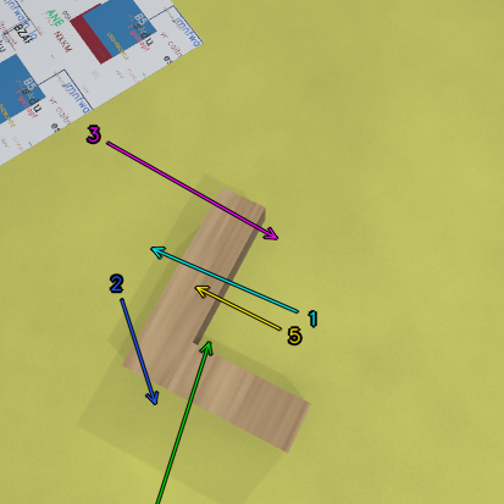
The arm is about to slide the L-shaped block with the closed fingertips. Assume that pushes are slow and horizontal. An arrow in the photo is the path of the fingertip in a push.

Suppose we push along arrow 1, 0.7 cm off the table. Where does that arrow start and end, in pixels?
From (296, 311) to (153, 249)

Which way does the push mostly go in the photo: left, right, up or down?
left

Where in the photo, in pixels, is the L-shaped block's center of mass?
(213, 328)

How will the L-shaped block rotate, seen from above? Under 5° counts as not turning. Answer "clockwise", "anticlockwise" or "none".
anticlockwise
